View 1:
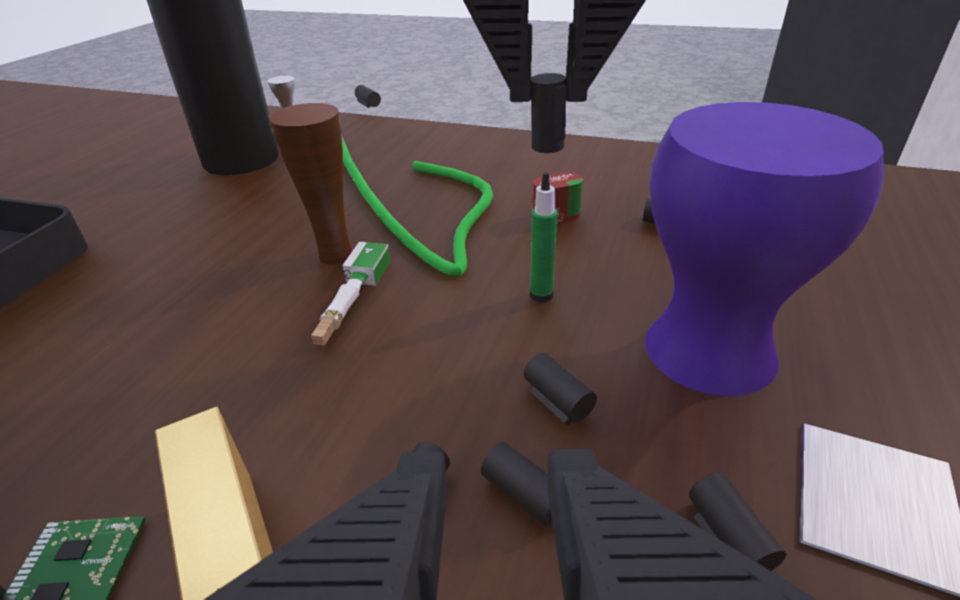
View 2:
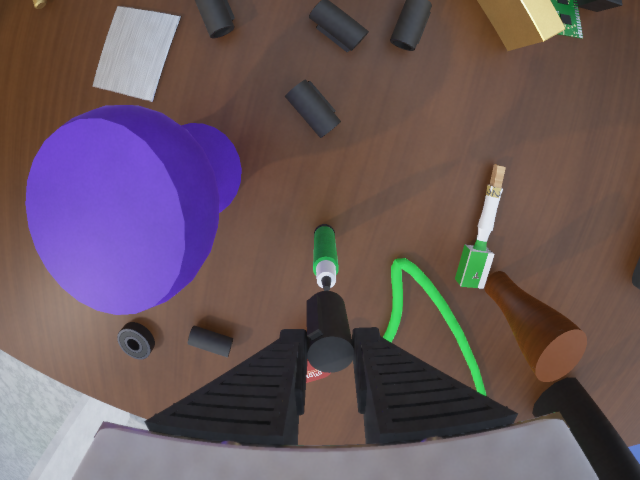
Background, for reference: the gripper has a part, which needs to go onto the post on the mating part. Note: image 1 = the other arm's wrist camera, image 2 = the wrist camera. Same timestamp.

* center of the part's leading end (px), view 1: x=547, y=146
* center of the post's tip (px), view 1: x=545, y=173
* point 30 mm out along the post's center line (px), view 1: x=548, y=103
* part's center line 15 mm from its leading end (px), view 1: x=548, y=111
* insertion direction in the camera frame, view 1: [0.04, 0.80, 0.60]
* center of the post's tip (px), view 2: x=326, y=288
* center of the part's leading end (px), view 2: x=325, y=306
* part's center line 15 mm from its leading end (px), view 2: x=328, y=330
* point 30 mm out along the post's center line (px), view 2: x=328, y=333
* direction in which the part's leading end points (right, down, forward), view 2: [-0.04, -0.33, 0.94]
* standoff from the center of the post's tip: 11 mm
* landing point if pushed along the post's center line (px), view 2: x=325, y=292
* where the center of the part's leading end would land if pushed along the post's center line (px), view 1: x=547, y=171

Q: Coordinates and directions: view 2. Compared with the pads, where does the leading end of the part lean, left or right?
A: left

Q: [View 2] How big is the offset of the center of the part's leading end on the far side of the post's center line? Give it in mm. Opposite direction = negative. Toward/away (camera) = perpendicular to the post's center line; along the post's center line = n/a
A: 1

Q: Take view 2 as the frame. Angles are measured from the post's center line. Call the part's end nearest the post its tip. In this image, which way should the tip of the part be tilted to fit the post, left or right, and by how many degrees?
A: Right, 2 degrees

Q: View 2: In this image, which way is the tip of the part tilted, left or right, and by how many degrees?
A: Left, 2 degrees
